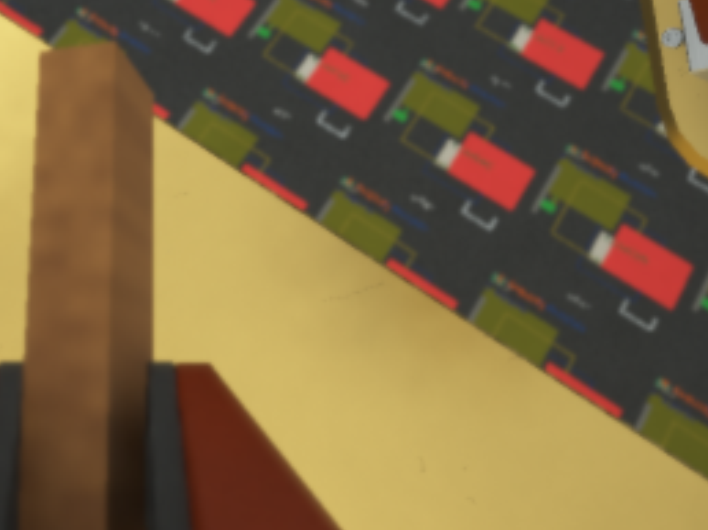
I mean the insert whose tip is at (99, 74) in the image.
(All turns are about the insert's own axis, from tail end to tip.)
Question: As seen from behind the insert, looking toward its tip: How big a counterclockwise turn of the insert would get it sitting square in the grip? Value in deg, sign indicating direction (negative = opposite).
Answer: -19

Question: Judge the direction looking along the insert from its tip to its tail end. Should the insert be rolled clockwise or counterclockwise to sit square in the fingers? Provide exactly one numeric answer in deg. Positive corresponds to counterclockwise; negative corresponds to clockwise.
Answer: 19

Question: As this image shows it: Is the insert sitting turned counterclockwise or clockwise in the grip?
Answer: Counterclockwise
